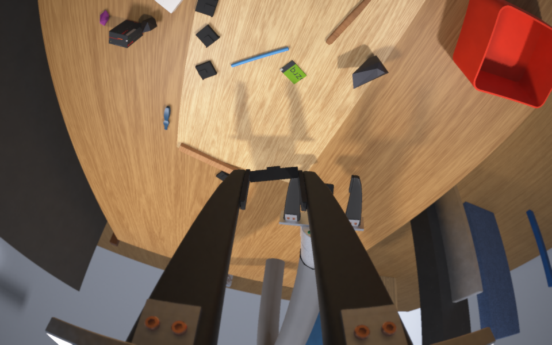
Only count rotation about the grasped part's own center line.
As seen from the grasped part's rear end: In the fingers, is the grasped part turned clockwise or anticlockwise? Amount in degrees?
Anticlockwise, 7°
